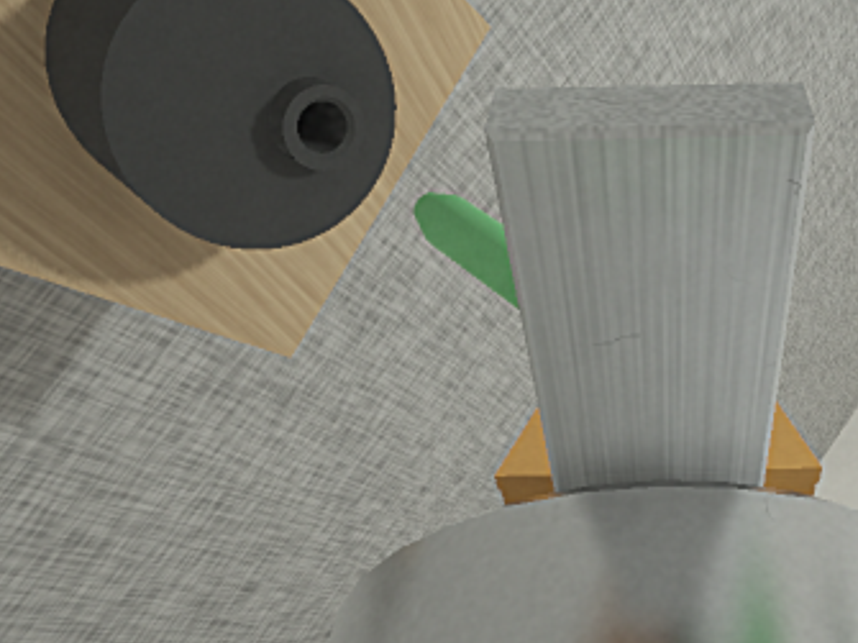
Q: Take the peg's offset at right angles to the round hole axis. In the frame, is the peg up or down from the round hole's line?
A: It's down from the line in the frame.
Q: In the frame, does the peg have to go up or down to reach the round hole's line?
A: It has to go up in the frame.
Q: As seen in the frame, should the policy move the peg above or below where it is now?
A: Above
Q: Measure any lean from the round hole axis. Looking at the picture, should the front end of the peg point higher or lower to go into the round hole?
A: lower
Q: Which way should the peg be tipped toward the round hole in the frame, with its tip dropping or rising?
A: dropping
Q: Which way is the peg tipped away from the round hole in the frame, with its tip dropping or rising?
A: rising
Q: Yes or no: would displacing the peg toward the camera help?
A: Yes
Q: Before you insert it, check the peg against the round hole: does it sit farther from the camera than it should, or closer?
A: Farther
